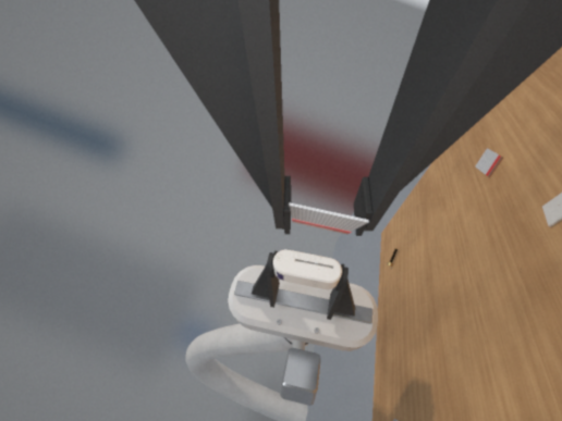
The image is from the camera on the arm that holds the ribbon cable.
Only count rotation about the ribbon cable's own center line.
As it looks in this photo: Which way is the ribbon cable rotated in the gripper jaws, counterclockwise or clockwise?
clockwise
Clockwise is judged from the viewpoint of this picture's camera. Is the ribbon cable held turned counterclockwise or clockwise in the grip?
clockwise
